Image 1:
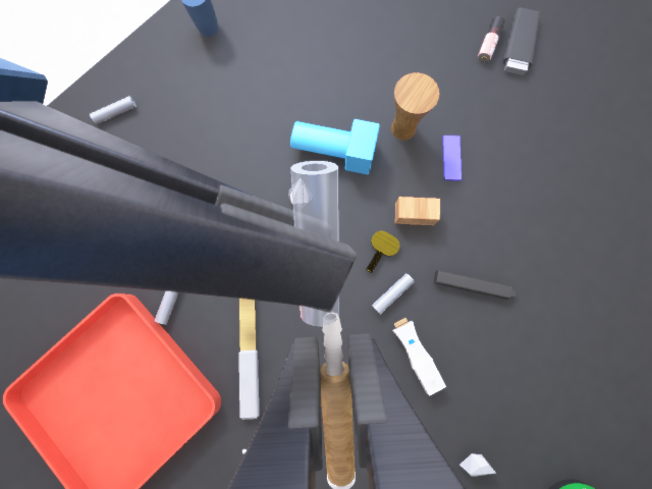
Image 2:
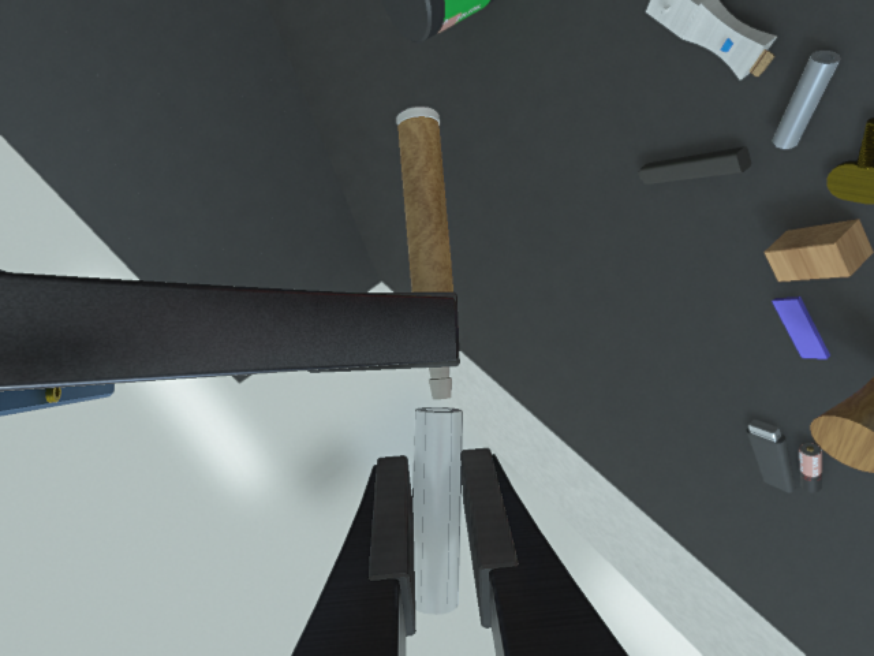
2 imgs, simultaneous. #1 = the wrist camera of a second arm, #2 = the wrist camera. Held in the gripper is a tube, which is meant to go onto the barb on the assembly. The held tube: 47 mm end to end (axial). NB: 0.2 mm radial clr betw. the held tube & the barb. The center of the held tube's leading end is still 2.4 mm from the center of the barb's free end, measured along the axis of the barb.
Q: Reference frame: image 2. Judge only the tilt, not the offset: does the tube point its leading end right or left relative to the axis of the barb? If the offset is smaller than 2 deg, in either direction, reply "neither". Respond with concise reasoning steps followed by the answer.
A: Leading end at (438, 409)
30 mm back along its center line: (436, 530)
If it were straight, that would be at (449, 530)
The difference has a component of 13.2 px left
At about 4.0 px/mm, that's 13.2 / 4.0 = 3.3 mm
Its rear end leans asin(3.3 / 30) = 6° that way, so its leading end points right
=> right
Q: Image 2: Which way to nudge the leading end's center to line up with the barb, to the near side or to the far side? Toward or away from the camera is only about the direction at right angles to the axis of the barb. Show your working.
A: Image 2: leading end at (438, 409), barb at (441, 398)
Image 1: leading end at (319, 314), barb at (331, 316)
Let g be the gap along the axis, d the offset away from image 2's camera, and s the offset to the right in image 2
s ≈ -1.0 mm
In image 2 it looks 2.7 mm out along the axis: 1.0 g - 0.09 d = 2.7
In image 1 it looks -3.6 mm across the axis (right is positive): 0.96 d - 0.27 s = -3.6
Solving: g = 2.3 mm, d = -4.0 mm
=> far side
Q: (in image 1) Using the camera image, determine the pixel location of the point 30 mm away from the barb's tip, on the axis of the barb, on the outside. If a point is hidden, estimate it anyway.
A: (325, 229)
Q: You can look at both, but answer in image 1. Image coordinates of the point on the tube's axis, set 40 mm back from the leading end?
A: (315, 194)
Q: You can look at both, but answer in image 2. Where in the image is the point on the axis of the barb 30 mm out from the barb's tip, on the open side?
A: (451, 515)
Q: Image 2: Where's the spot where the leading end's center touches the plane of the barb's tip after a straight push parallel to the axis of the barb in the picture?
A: (438, 400)
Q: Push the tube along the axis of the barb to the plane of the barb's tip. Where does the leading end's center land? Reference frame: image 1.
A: (320, 320)
